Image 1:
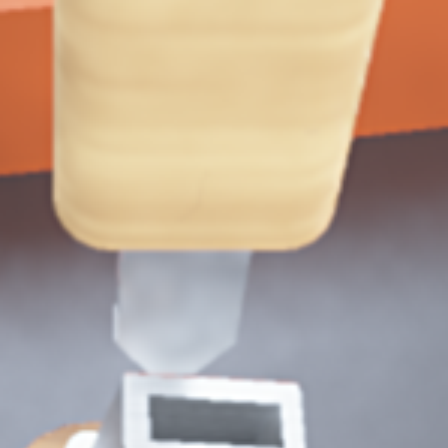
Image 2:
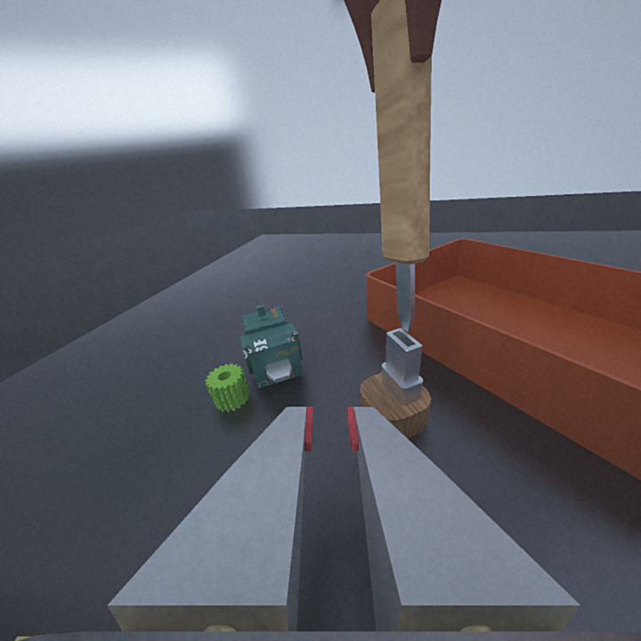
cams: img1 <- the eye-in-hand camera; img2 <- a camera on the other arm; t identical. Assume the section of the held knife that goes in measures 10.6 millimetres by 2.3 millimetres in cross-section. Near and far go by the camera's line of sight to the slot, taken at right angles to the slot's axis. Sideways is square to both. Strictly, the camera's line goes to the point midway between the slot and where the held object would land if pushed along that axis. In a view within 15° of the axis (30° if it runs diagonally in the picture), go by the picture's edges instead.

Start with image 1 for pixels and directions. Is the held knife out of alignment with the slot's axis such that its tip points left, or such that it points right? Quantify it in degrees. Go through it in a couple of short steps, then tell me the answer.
Tip at [171, 368]
50 mm back along its center line: [203, 77]
If it were straight, that would be at [313, 99]
The difference has a component of 105.8 px left
At about 14.04 px/mm, that's 105.8 / 14.04 = 7.5 mm
Its top leans asin(7.5 / 50) = 9° that way, so its tip points right
Final answer: Right, 9°
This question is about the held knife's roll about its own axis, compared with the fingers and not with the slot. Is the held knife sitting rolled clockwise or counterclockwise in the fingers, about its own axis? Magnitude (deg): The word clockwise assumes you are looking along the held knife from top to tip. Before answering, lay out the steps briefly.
Across its tip, its midline runs from [149, 368] to [192, 368]
Square in the fingers, that would run from [149, 368] to [192, 368]
So it's rolled about 0°
Final answer: 0°
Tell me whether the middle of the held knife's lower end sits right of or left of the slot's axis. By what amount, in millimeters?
Left, 5.9 mm
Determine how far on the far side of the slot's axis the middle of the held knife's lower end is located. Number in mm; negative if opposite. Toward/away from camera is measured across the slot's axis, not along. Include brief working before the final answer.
Image 1: tip at [171, 368], slot at [216, 422]
Image 2: tip at [406, 329], slot at [403, 338]
Let g be the gap along the axis, d the offset away from image 1's camera, and s the offset to the right in image 1
s ≈ -5.9 mm
In image 1 it looks 1.6 mm out along the axis: 0.42 g + 0.91 d + 0.04 s = 1.6
In image 2 it looks 4.3 mm out along the axis: 0.82 g + 0.06 d - 0.57 s = 4.3
Solving: g = 1.0 mm, d = 1.5 mm
Final answer: 1.5
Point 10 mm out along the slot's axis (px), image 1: [241, 380]
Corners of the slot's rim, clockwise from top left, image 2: [391, 333], [399, 330], [416, 344], [407, 346]
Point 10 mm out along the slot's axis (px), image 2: [404, 320]
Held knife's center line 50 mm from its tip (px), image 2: [404, 222]
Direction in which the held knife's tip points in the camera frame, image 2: [0.13, 0.92, 0.37]
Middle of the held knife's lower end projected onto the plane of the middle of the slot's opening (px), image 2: [406, 331]
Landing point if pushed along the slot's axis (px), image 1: [169, 372]
